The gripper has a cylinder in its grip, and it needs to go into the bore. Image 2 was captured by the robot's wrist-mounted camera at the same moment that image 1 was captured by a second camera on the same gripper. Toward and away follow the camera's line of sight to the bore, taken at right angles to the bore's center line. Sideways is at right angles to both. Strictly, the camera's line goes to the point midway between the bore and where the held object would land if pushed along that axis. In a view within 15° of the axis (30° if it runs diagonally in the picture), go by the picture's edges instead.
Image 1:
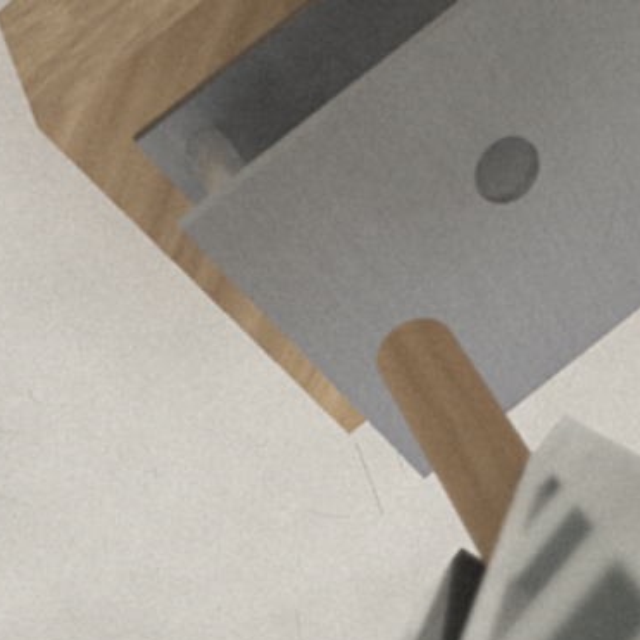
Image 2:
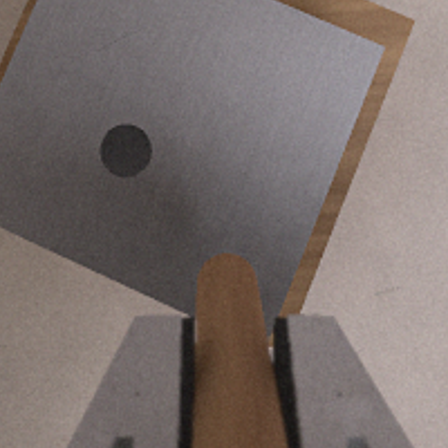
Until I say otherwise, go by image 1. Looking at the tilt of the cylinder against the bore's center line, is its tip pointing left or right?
right
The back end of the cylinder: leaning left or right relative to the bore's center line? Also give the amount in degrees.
left, 3 deg
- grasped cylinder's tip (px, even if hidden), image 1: (412, 348)
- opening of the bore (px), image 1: (507, 170)
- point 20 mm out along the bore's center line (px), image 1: (600, 255)
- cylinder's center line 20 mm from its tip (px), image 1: (498, 489)
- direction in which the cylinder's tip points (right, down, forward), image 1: [-0.42, -0.59, 0.69]
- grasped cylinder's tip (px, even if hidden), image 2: (226, 282)
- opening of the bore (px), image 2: (125, 150)
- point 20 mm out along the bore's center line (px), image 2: (104, 175)
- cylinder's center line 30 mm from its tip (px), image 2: (235, 391)
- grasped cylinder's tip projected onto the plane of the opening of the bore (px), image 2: (230, 240)
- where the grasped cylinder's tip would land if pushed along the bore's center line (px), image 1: (338, 247)
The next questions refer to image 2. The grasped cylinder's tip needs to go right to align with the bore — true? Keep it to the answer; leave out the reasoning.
no
